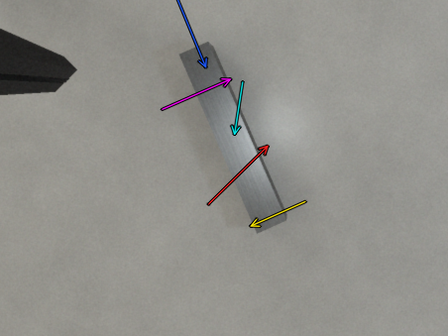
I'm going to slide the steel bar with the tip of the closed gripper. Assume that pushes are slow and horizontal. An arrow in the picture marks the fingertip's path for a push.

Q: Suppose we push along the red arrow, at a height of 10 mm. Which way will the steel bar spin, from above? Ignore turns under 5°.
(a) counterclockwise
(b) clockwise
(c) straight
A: a
